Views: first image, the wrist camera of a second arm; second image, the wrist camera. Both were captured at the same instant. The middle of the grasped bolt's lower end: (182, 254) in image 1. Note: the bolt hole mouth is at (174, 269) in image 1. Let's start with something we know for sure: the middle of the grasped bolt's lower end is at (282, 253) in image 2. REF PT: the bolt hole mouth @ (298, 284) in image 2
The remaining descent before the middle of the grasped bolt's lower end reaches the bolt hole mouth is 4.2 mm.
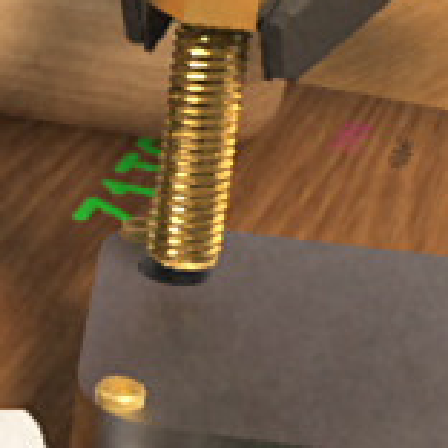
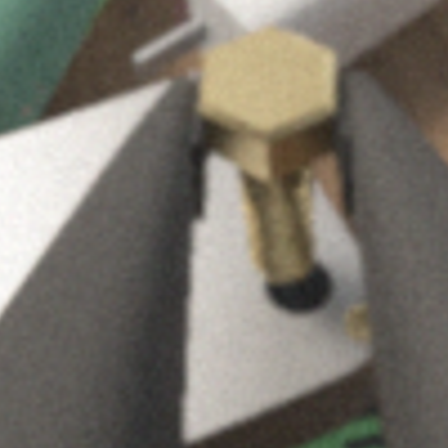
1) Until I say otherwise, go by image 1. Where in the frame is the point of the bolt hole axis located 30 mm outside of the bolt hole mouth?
(200, 64)
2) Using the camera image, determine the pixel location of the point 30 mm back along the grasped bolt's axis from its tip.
(211, 44)
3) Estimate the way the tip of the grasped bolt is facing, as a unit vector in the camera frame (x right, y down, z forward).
[-0.09, 0.90, 0.43]
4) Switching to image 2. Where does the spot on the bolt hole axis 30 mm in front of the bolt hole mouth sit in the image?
(296, 182)
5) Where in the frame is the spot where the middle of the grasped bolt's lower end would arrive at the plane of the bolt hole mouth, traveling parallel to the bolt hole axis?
(282, 266)
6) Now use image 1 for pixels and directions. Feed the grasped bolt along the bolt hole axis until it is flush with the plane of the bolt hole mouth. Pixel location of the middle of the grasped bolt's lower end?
(178, 282)
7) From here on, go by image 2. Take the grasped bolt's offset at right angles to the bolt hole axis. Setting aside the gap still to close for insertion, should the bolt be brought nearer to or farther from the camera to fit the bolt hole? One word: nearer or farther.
nearer
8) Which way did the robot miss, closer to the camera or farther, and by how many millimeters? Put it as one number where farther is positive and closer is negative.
+3.3 mm
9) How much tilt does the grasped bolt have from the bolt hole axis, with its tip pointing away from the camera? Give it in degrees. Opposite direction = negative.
-0.4
